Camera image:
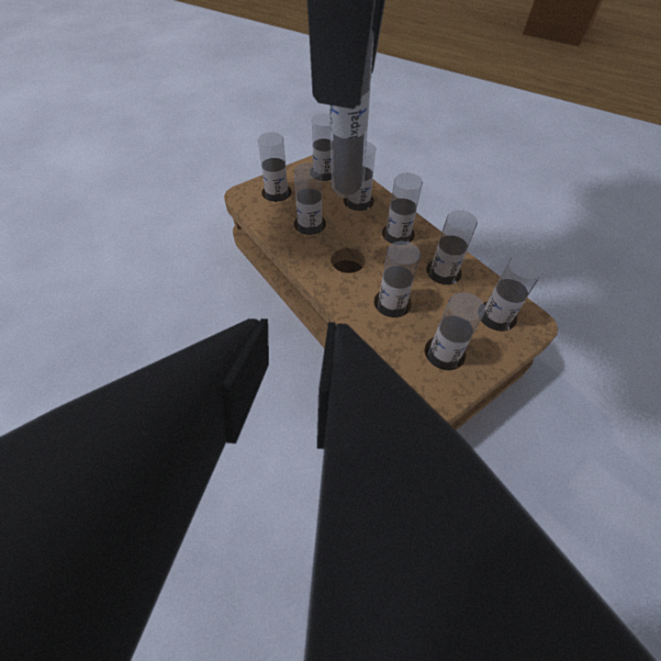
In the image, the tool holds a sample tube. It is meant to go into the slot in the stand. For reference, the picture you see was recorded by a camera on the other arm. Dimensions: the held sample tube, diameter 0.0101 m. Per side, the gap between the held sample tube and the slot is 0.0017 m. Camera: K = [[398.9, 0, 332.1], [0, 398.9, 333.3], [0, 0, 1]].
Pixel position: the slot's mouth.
(348, 260)

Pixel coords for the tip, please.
(347, 187)

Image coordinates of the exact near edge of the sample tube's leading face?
(347, 198)

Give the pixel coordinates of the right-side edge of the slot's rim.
(365, 261)

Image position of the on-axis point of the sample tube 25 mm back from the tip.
(349, 115)

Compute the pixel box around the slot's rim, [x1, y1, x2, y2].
[330, 248, 365, 273]

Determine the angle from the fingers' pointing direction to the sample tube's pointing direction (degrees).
10°

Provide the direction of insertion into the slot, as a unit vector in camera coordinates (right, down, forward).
[-0.02, 0.57, 0.82]

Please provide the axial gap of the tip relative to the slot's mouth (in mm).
33 mm

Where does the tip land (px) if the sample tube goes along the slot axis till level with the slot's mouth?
(343, 260)

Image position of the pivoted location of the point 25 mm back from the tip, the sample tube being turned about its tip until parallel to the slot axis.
(352, 106)

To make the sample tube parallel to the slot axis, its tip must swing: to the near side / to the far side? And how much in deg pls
Near side, 10°

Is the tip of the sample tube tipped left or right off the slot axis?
Right

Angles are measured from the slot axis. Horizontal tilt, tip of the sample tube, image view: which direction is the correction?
Left
